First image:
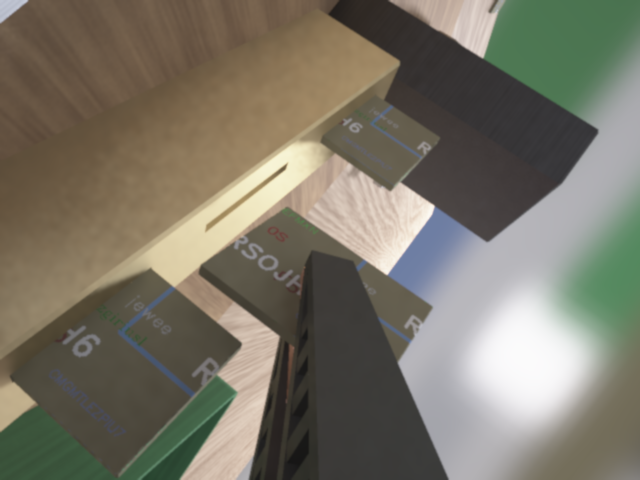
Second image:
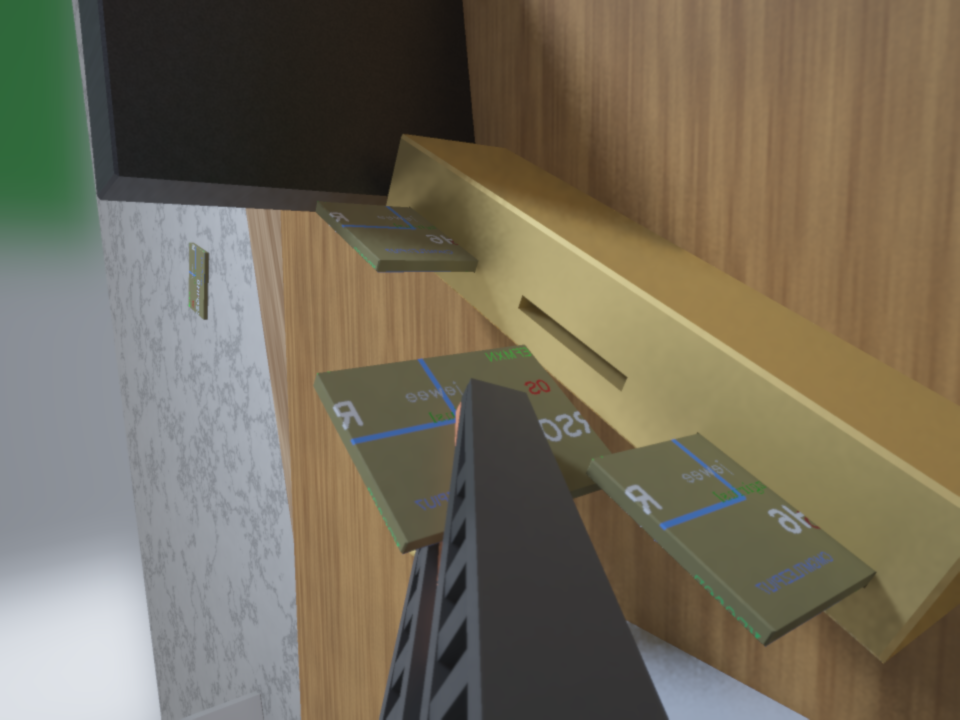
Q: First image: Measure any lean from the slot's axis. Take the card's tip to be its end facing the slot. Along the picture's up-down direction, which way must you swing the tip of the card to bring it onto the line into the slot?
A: Upward
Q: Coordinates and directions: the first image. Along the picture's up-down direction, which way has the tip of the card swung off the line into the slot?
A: Downward
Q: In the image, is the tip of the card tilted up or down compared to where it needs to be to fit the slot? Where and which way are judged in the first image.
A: down
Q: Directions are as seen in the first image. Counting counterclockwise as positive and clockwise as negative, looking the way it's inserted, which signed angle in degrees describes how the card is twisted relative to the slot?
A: -11°
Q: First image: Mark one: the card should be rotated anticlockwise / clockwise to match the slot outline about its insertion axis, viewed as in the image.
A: anticlockwise
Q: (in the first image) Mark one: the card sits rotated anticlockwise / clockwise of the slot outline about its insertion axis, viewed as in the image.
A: clockwise
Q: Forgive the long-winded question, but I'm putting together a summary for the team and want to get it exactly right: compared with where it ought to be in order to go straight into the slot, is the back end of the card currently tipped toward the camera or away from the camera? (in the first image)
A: Toward
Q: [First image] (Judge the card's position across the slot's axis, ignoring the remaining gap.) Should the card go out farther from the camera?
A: Yes
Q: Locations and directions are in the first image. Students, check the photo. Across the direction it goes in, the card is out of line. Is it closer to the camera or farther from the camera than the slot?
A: Closer
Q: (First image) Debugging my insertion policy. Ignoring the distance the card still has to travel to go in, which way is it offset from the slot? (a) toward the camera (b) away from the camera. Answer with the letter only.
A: a
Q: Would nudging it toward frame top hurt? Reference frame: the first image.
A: No
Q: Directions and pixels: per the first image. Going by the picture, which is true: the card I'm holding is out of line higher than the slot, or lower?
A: lower
